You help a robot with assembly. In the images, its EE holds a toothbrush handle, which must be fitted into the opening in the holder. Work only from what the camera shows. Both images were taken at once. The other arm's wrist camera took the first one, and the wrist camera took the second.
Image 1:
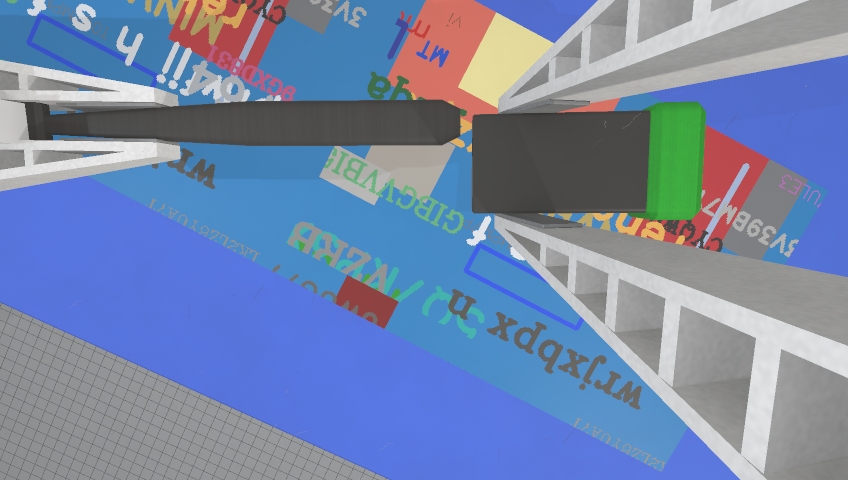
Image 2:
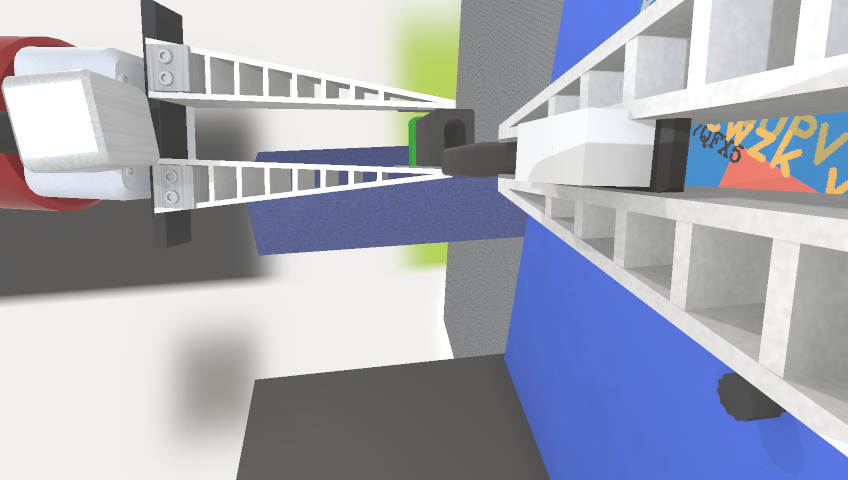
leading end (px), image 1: (460, 122)
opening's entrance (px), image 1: (472, 166)
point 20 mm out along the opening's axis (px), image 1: (386, 167)
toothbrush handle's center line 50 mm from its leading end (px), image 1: (236, 123)
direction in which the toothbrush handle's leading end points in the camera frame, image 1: [1.00, 0.01, -0.06]
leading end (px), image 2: (444, 162)
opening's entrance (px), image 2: (455, 137)
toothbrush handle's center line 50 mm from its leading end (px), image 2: (487, 159)
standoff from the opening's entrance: 2.6 mm
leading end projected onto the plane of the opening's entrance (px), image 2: (443, 162)
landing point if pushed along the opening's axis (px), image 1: (472, 122)
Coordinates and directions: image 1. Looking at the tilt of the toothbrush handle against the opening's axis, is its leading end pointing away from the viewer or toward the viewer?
away
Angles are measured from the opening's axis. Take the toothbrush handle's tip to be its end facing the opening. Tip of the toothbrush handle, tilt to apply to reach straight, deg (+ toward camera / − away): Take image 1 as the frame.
2°
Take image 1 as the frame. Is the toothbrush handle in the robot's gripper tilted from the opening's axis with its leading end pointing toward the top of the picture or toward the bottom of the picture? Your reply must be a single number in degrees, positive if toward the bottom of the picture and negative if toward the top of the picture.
+1
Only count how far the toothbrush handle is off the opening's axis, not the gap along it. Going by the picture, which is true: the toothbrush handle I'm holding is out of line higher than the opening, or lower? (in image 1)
higher
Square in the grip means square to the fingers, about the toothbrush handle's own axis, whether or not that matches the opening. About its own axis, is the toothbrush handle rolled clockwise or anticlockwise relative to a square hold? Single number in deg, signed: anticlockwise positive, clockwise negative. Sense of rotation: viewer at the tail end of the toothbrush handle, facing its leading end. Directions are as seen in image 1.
-3
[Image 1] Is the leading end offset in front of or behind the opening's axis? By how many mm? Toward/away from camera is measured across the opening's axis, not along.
in front, 4.0 mm
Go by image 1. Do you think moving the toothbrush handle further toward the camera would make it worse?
Yes
